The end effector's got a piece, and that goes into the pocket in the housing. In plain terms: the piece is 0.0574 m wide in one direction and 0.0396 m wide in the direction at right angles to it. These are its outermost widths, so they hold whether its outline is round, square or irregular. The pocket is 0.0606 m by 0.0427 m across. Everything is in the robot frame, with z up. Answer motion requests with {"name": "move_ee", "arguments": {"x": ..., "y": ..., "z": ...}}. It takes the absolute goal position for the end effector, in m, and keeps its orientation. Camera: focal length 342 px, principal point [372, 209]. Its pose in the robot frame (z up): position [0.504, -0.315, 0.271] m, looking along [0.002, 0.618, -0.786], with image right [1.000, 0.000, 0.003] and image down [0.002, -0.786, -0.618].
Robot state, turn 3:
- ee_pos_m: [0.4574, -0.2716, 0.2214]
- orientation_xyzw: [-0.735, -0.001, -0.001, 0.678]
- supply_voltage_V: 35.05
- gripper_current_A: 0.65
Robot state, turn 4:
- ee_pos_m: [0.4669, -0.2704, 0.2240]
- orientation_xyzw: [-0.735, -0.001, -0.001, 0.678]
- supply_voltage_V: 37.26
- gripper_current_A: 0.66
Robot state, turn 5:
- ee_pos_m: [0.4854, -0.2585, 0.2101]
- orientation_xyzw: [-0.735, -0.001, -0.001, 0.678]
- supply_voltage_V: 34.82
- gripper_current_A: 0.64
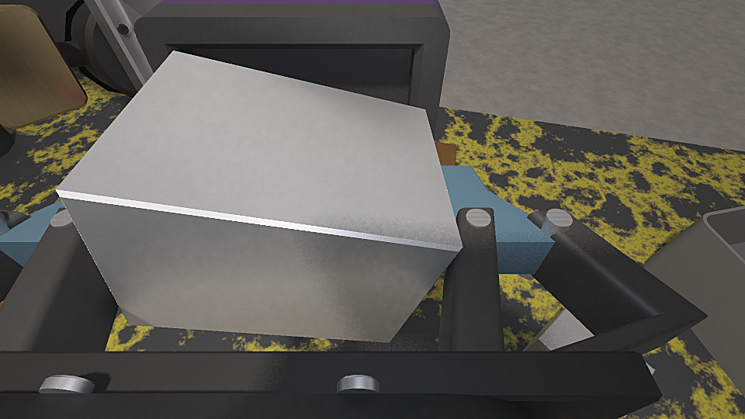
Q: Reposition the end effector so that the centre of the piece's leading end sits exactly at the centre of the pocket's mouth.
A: {"name": "move_ee", "arguments": {"x": 0.4857, "y": -0.2460, "z": 0.2082}}
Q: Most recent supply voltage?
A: 34.82 V
